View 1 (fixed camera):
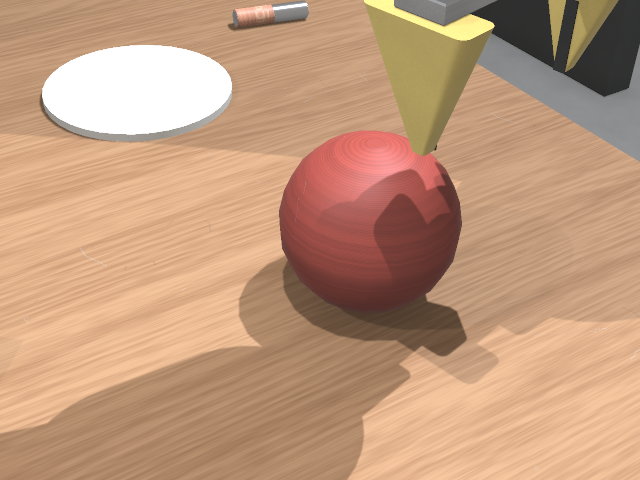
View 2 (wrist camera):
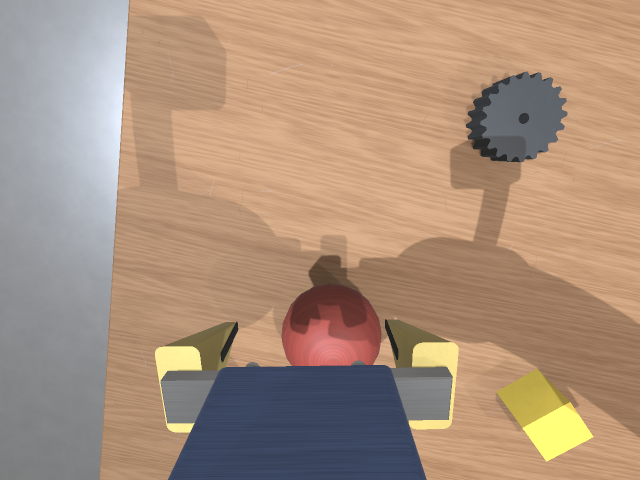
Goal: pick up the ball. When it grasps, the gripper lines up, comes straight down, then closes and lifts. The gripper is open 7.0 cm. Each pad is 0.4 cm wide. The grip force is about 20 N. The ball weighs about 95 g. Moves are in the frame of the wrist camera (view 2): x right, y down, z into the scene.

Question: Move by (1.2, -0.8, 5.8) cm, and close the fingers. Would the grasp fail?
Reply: Yes.
